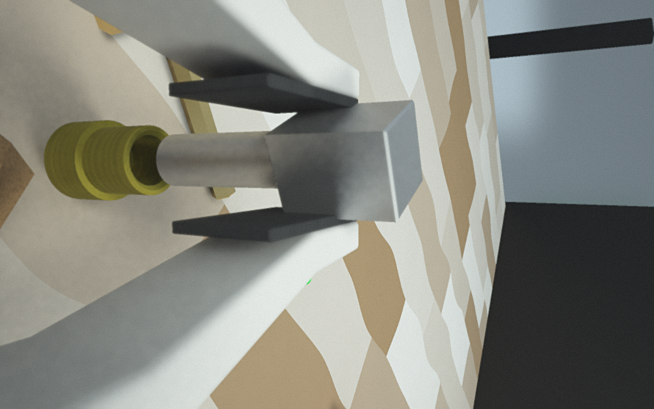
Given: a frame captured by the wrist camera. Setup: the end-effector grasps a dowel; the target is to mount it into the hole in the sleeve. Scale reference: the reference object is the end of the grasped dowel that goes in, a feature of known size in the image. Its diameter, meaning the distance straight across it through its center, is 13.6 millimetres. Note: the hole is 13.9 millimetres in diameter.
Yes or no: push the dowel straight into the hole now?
Yes. It's lined up and straight, so push it straight in.
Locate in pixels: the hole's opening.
(153, 160)
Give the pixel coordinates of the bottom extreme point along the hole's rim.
(154, 185)
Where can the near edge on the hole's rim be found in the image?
(132, 160)
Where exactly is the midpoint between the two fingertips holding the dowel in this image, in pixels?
(315, 160)
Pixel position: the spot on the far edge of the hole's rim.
(172, 160)
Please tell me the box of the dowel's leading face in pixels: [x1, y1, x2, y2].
[156, 134, 193, 185]
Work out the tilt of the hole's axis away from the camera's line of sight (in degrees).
43
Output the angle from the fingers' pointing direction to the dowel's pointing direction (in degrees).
90
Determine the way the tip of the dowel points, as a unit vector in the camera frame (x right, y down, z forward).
[-0.89, -0.04, 0.45]
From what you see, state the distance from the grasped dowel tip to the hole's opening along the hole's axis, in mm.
8.3
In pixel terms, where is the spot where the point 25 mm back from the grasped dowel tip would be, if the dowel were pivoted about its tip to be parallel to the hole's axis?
(253, 160)
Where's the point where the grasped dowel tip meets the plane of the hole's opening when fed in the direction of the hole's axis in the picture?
(153, 160)
